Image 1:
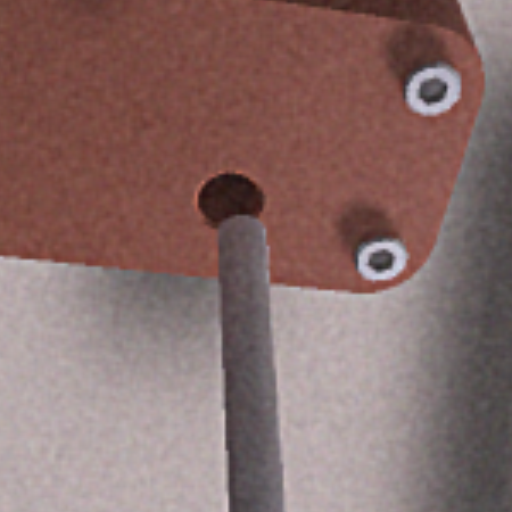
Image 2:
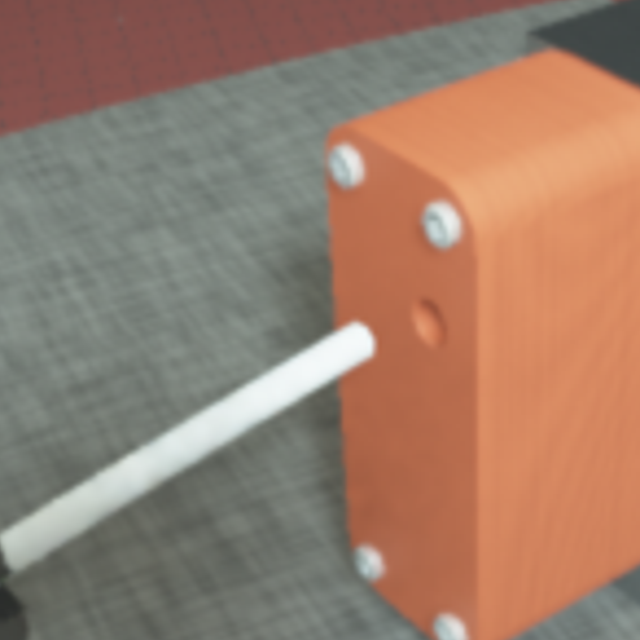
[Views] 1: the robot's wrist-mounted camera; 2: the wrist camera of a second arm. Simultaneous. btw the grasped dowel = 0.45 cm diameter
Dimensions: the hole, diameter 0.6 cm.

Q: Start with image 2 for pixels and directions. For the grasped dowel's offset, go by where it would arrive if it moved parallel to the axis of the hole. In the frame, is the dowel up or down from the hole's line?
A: It's up from the line in the frame.
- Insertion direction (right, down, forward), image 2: [0.79, -0.43, 0.44]
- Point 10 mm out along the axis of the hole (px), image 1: x=238, y=264
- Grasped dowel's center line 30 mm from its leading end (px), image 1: x=255, y=488
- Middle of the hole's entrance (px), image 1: x=229, y=201
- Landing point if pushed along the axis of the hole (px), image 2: x=417, y=314
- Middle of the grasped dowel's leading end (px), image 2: x=361, y=340
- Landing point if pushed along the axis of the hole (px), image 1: x=233, y=179
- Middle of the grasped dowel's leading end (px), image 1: x=241, y=234
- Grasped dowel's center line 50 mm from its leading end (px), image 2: x=28, y=541
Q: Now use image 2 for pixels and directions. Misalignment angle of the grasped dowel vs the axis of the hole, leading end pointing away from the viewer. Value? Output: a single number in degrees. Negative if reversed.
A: +3
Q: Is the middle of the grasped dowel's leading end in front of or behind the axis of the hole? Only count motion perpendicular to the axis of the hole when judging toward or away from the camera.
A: Behind
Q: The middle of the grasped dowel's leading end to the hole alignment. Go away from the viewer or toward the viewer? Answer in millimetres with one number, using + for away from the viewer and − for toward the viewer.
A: -2.0
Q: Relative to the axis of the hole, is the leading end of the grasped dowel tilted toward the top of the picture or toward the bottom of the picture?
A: Up
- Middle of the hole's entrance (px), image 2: x=430, y=323
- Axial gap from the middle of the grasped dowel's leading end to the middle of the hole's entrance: 8.8 mm
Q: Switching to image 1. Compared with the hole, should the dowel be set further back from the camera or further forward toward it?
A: Further back
